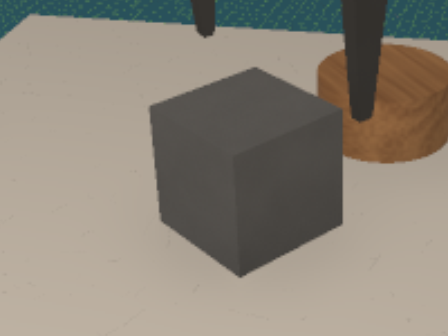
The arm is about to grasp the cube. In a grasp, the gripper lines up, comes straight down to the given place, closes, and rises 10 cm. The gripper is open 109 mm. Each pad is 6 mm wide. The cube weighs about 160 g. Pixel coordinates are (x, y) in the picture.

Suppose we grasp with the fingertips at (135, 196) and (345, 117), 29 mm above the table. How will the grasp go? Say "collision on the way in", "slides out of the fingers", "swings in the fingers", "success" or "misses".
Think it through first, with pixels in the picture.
Way in: clear.
The fingers overlap it by 27 mm from their tips.
Width at the pads: 57 mm
Once gripped, the pads press on it head-on.
Weight: about 160 g
Center of mass: (248, 166), 8 mm horizontally from the middle of where it's gripped
The pads can hold that.
Answer: success
